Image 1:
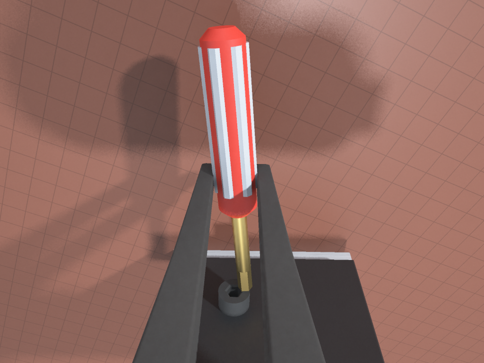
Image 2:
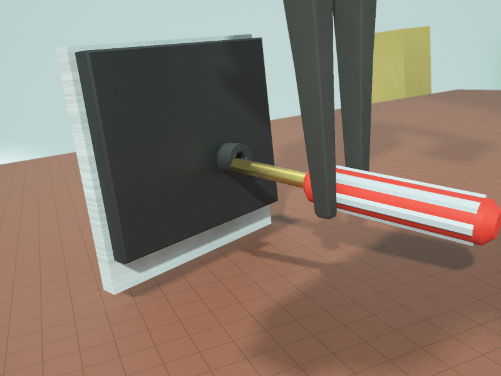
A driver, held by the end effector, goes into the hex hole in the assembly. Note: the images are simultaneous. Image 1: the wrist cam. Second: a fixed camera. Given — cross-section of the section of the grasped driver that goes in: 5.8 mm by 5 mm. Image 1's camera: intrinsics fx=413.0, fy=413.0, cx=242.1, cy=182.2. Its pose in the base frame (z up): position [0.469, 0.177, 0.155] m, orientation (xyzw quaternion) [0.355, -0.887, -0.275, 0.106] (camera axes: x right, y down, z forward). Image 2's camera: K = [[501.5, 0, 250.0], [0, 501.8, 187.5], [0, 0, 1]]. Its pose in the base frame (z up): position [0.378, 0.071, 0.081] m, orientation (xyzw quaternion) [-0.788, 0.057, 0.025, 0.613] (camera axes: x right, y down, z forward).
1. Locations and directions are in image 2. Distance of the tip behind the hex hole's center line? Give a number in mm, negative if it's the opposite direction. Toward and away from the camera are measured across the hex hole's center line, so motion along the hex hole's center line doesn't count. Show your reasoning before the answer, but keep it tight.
Image 2: tip at (234,164), hex hole at (241,159)
Image 1: tip at (245,287), hex hole at (234,290)
Let g be the gap along the axis, d the offset away from image 2's camera, and s the offset downward in image 2
s ≈ 2.5 mm
In image 2 it looks -2.5 mm out along the axis: 0.7 g + 0.71 d - 0.01 s = -2.5
In image 1 it looks 4.6 mm across the axis (right is positive): -0.96 d + 0.3 s = 4.6
Solving: g = 0.5 mm, d = -4.0 mm
Final answer: -4.0

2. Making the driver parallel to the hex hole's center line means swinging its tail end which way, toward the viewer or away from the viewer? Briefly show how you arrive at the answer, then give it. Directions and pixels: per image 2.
Tip at (234,164)
50 mm back along its center line: (344,189)
If it were straight, that would be at (336,174)
The difference has a component of 10.3 px away from the viewer
At about 1.64 px/mm, that's 10.3 / 1.64 = 6.3 mm
Its tail end leans asin(6.3 / 50) = 7° that way, so its tip points toward the viewer
Final answer: Toward

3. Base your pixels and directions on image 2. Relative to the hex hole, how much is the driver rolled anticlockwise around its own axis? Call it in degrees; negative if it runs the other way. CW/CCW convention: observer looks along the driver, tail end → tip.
0

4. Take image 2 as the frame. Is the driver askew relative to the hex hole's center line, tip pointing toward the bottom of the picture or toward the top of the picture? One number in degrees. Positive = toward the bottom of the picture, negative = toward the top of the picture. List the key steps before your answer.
Tip at (234,164)
50 mm back along its center line: (344,189)
If it were straight, that would be at (336,174)
The difference has a component of 15.1 px toward the bottom of the picture
At about 2.91 px/mm, that's 15.1 / 2.91 = 5.2 mm
Its tail end leans asin(5.2 / 50) = 6° that way, so its tip points toward the top of the picture
Final answer: -6

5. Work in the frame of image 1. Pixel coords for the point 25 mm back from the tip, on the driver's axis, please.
(240,236)

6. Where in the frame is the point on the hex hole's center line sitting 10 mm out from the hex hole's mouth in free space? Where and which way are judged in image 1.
(234,273)

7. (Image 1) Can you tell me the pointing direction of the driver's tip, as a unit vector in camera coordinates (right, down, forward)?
[0.07, 0.89, 0.44]

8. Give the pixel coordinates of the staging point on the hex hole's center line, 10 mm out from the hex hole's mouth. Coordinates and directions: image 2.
(258,160)

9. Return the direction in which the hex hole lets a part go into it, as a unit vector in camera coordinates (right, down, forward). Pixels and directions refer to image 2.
[-0.71, -0.10, 0.69]

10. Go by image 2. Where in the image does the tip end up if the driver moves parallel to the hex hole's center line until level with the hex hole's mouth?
(233,164)

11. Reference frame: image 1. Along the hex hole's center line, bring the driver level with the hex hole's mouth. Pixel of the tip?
(245,288)

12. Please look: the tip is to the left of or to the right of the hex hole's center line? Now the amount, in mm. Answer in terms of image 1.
Right, 4.6 mm

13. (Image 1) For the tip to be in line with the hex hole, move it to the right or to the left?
Left

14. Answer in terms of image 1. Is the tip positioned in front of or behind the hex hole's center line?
Behind
